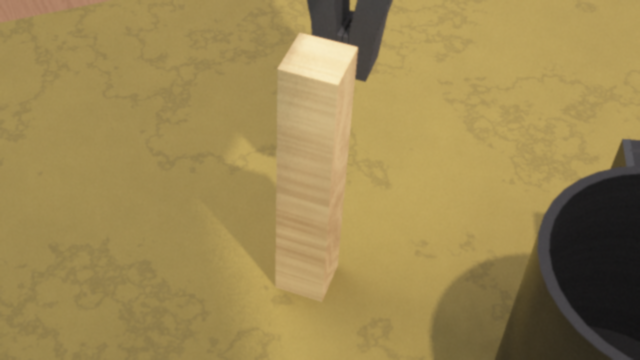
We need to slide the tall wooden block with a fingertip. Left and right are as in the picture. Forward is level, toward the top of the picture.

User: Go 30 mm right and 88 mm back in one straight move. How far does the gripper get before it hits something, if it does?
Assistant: About 27 mm
